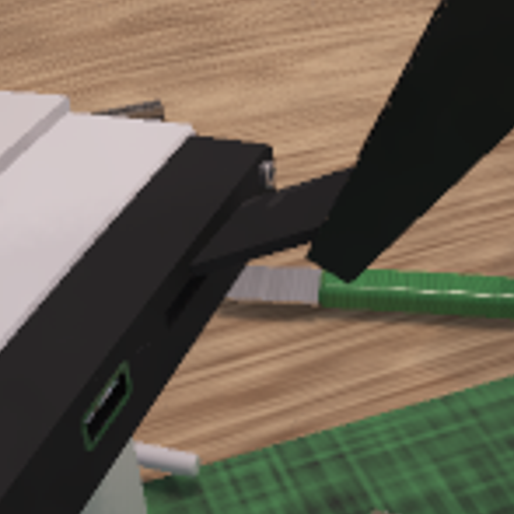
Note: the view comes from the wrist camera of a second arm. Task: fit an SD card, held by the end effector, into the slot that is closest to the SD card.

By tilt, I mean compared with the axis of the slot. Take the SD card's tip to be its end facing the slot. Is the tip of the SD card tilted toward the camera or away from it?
away
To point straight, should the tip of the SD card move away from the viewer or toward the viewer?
toward
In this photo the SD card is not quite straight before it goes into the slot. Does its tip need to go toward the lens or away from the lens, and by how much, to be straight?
Toward the lens, 15°
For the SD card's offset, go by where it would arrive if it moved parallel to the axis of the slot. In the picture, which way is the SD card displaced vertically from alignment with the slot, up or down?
Up
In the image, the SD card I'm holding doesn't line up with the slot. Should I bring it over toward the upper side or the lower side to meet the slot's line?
lower
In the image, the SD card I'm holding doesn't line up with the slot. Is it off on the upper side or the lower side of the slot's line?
upper
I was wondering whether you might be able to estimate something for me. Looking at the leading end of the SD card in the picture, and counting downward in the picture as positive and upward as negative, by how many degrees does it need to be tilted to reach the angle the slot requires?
-23°
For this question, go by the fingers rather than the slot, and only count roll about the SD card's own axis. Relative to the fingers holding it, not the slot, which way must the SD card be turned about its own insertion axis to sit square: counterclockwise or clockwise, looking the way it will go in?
Counterclockwise
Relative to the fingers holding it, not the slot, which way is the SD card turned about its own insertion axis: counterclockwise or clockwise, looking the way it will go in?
Clockwise
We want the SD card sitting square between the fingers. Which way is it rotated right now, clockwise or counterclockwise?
Right now it's rotated clockwise, by 11°.
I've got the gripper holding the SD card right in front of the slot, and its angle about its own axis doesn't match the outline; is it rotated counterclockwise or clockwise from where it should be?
It's rotated 5° clockwise from where it should be.
